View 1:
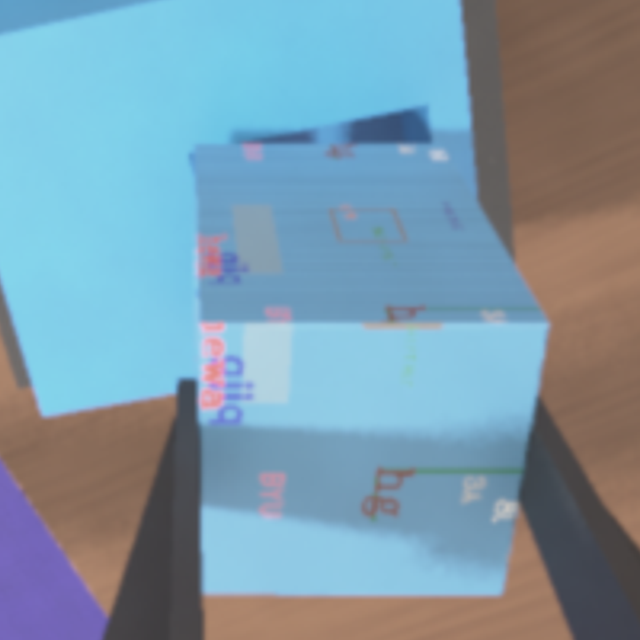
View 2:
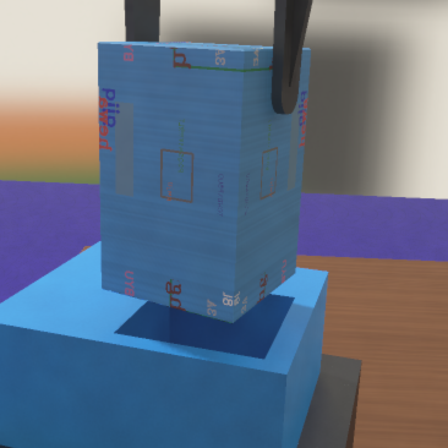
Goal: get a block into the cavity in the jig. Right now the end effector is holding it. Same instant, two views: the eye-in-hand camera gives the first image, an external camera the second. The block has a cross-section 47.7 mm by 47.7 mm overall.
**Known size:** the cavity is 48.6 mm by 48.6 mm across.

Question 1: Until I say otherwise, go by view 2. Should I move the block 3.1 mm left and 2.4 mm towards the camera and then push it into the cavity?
Not yet. That move goes the wrong way. Turn the block 12° counterclockwise, as seen from its back end. Move the block 3.1 mm right and 2.4 mm towards the camera. Then slide it straight in.

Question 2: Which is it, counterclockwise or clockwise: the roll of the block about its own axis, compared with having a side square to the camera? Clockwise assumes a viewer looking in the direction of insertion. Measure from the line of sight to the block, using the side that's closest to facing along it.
clockwise
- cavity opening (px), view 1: (324, 238)
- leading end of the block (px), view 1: (310, 256)
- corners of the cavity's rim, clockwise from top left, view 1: (188, 153), (427, 104), (450, 318), (231, 357)
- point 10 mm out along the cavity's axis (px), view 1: (329, 257)
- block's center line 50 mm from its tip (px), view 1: (339, 377)
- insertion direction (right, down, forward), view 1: [0.02, -0.49, 0.87]
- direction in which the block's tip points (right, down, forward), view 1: [0.02, -0.49, 0.87]
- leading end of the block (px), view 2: (203, 281)
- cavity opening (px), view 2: (211, 313)
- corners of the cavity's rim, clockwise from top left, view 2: (113, 333), (170, 279), (295, 297), (264, 359)
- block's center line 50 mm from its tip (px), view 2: (207, 134)
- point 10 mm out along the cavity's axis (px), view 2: (212, 286)
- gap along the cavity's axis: 10.7 mm
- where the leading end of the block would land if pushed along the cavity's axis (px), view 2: (202, 310)
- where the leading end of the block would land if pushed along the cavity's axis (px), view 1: (305, 236)

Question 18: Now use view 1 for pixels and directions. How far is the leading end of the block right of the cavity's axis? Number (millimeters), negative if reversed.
-3.5
